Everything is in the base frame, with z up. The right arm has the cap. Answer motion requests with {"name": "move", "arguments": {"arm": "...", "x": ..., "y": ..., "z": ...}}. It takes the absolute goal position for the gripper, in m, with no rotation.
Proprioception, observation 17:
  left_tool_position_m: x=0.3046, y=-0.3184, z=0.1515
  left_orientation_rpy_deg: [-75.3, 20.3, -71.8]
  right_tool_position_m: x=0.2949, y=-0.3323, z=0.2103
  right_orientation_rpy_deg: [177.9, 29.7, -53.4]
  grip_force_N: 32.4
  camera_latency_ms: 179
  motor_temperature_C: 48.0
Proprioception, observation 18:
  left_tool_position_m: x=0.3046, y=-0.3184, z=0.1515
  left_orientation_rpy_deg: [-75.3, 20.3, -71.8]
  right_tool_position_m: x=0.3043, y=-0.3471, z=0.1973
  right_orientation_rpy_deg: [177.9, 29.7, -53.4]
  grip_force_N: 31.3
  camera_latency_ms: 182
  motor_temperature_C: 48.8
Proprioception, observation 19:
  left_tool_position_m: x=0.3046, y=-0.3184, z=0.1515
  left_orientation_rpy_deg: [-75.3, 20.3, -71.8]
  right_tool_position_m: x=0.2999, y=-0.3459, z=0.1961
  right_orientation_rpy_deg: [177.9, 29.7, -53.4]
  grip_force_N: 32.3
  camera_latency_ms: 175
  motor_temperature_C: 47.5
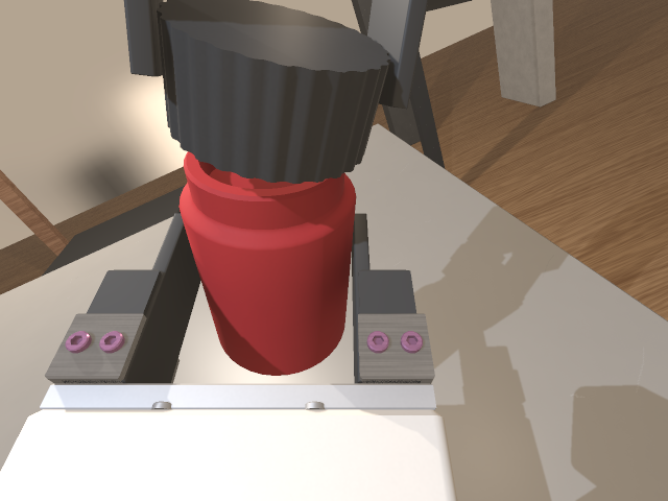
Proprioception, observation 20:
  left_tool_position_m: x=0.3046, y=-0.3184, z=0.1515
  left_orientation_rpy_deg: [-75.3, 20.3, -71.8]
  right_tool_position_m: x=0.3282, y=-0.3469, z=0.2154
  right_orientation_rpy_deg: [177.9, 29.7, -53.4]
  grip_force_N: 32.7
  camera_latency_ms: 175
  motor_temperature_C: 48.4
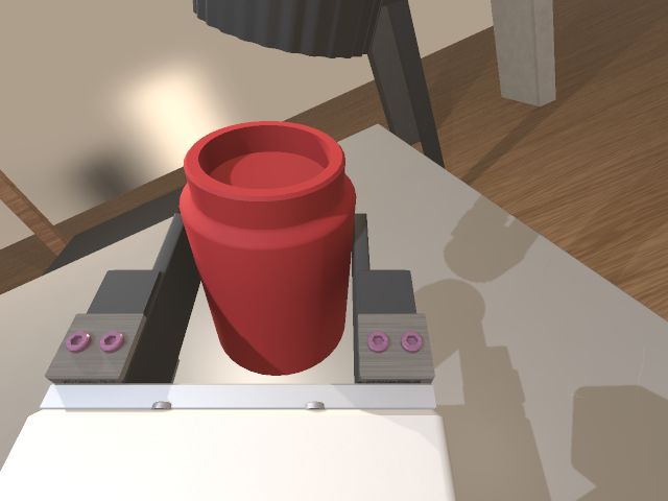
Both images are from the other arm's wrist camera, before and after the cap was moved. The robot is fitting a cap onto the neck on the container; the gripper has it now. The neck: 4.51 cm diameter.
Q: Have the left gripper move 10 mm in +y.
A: {"name": "move", "arguments": {"arm": "left", "x": 0.3046, "y": -0.3084, "z": 0.1515}}
